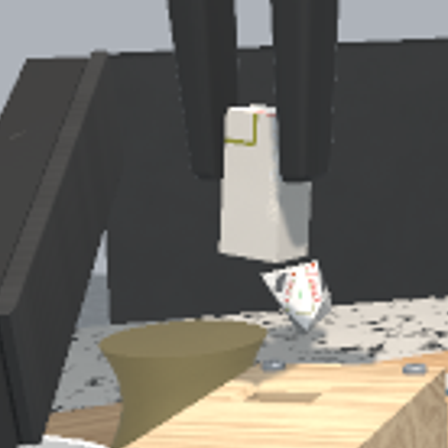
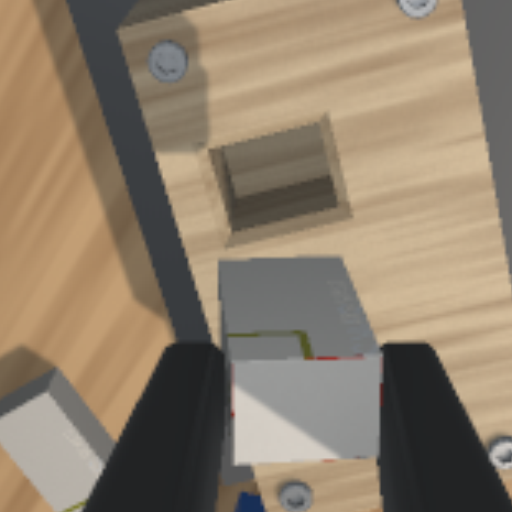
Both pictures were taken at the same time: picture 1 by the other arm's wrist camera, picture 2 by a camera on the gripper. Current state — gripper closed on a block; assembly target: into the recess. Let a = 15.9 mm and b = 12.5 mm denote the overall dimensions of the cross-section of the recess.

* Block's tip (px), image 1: x=263, y=254
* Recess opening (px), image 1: x=280, y=392
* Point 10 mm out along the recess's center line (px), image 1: x=278, y=345
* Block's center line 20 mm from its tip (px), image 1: x=268, y=159
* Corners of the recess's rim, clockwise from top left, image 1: x=234, y=398, x=257, y=383, x=325, y=385, x=305, y=401
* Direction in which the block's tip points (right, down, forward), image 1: [-0.06, 0.99, 0.08]
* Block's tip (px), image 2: x=279, y=301
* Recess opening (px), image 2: x=273, y=181
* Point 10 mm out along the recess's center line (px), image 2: x=272, y=203
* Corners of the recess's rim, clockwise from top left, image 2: x=206, y=152, x=318, y=124, x=339, y=210, x=231, y=236
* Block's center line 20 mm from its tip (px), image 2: x=296, y=368
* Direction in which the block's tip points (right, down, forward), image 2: [-0.10, -0.45, 0.89]
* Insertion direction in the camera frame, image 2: [0.01, -0.48, 0.88]
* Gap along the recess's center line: 30.7 mm
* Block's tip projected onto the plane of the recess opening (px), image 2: x=282, y=219
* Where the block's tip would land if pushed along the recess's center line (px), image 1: x=270, y=399

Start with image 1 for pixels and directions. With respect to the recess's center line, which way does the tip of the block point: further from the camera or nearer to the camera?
Further

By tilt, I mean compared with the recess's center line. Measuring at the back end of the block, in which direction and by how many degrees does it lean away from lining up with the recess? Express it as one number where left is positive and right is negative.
-6°

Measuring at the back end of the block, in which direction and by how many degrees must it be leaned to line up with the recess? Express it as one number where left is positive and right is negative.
+6°

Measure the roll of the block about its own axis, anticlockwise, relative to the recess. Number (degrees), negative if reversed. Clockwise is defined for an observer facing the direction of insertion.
-14

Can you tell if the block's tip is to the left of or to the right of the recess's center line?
Left

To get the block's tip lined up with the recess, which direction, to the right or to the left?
Right

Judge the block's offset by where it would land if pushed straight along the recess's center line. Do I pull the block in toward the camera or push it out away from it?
Push it out away from the camera, 5.1 mm.

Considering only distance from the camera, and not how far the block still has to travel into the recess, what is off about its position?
It is too close to the camera

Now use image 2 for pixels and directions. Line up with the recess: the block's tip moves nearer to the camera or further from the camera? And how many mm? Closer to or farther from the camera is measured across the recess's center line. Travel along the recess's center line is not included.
5.4 mm nearer
